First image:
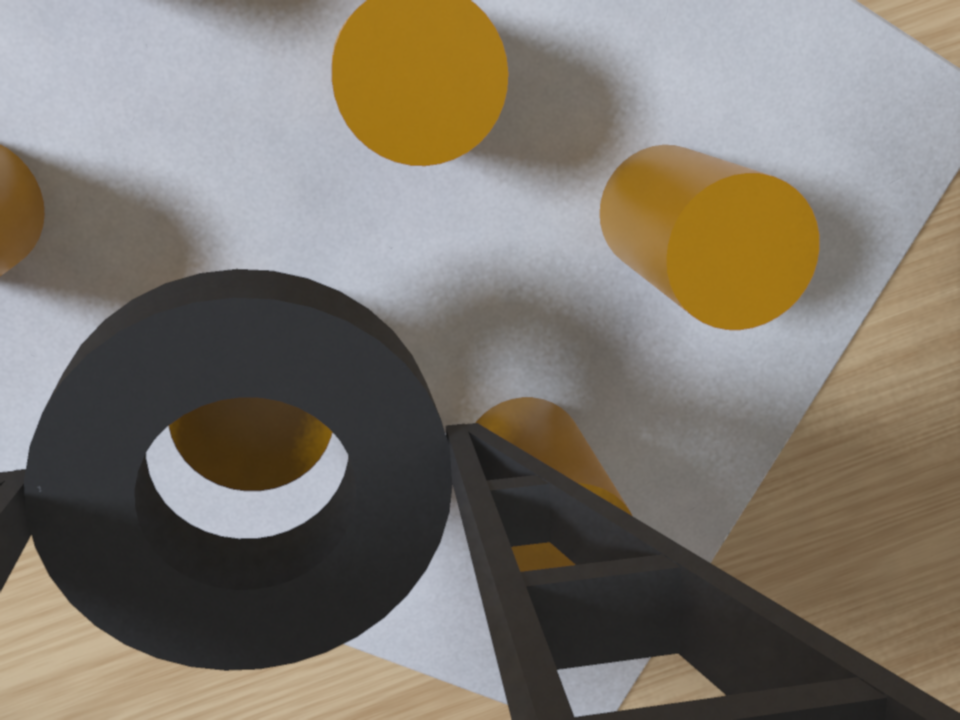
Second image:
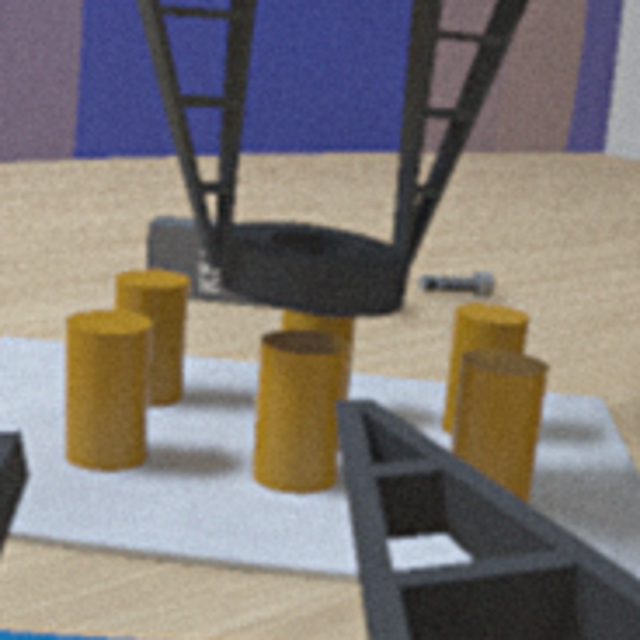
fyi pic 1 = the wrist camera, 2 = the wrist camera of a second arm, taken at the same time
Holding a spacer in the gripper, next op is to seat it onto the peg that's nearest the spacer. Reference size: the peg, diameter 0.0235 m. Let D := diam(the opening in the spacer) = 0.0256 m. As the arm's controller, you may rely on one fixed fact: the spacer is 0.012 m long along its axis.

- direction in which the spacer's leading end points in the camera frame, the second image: [-0.18, 0.95, 0.26]
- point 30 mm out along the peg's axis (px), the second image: [314, 229]
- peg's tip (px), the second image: [304, 341]
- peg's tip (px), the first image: [251, 417]

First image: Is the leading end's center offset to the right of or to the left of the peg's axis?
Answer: right

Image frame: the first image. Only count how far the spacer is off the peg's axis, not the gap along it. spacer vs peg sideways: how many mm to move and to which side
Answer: 0.6 mm, left
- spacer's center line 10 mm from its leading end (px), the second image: [316, 252]
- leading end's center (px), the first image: [249, 451]
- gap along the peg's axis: 14.0 mm
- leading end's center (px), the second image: [310, 289]

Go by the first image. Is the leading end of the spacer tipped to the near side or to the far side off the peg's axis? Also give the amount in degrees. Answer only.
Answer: near side, 2°

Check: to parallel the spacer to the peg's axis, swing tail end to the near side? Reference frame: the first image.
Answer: yes
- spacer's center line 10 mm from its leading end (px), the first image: [248, 487]
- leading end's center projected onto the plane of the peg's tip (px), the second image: [306, 341]
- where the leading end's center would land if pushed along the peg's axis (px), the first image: [257, 413]

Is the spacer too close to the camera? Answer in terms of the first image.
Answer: Yes.

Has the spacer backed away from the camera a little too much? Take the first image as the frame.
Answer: No

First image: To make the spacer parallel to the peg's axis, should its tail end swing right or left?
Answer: left

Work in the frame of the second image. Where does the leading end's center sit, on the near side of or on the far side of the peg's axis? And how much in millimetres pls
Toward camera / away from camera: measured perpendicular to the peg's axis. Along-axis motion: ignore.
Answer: far side, 0.8 mm
